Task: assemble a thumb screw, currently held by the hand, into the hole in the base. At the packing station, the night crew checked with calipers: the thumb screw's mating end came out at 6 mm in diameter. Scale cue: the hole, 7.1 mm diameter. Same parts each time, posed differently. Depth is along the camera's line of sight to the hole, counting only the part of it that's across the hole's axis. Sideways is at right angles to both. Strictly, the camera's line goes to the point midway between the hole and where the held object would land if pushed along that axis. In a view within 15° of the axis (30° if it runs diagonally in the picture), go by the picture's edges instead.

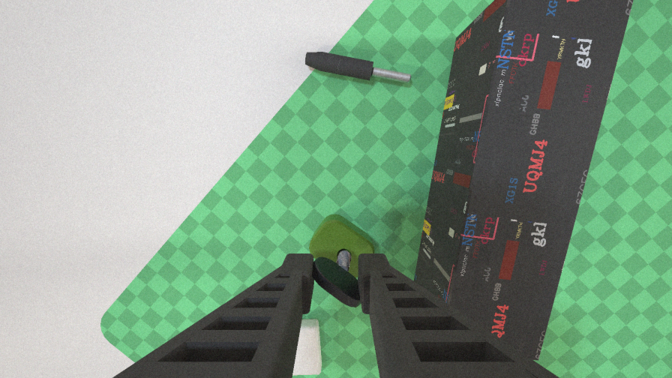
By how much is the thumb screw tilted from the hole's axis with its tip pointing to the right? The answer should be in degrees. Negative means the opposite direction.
+6

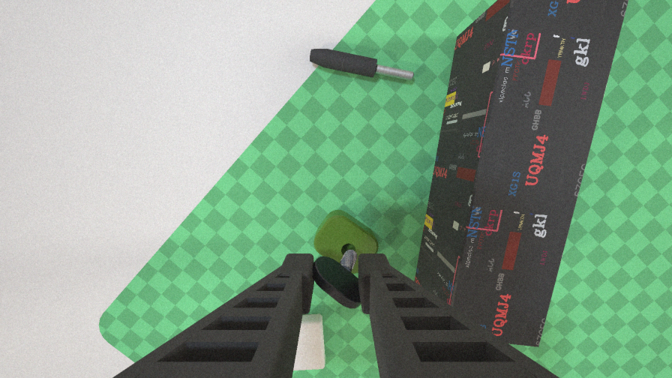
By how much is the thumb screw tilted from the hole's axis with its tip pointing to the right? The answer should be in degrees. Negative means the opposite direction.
+15

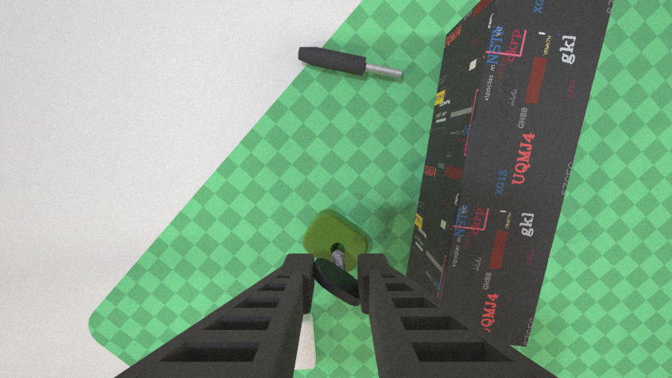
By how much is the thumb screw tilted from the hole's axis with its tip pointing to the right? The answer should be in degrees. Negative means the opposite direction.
0

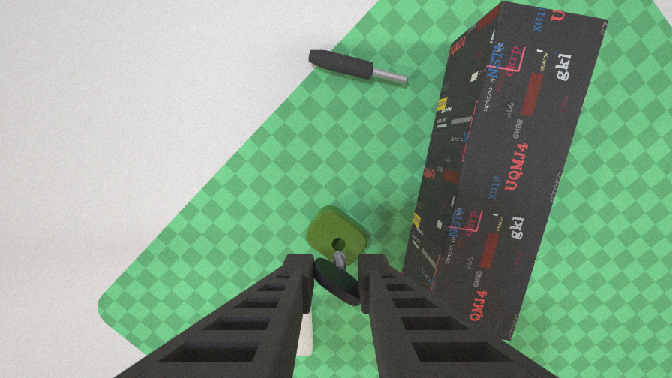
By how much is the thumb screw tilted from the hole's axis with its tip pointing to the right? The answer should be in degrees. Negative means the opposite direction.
+2

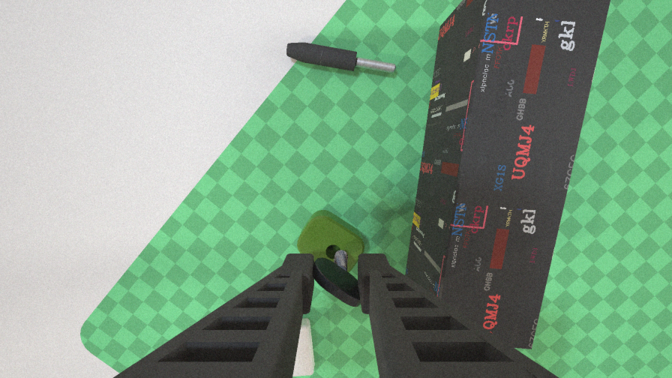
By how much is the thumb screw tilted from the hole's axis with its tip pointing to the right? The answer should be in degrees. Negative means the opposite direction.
+4

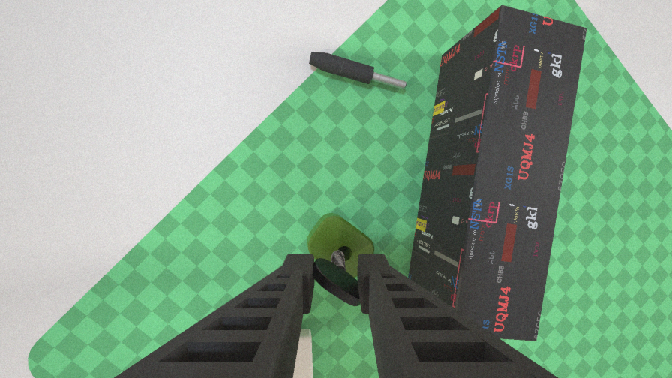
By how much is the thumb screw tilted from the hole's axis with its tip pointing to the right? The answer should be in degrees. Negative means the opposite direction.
+11
